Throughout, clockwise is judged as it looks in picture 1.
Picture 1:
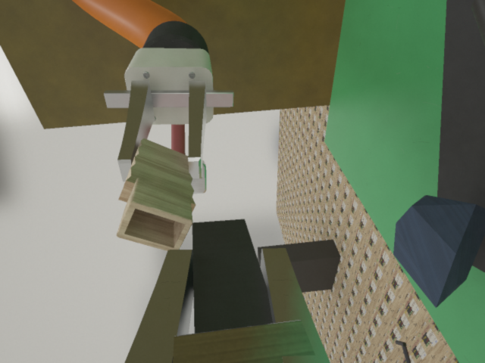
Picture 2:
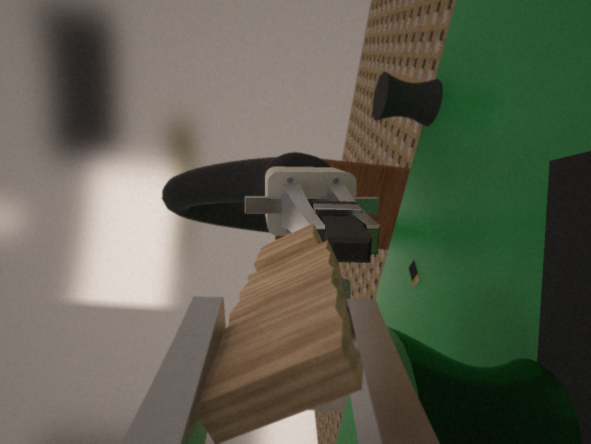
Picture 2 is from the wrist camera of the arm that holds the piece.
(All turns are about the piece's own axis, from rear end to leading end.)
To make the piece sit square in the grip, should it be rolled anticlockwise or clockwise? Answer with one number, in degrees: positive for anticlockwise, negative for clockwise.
26.7

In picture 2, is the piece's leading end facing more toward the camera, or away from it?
away
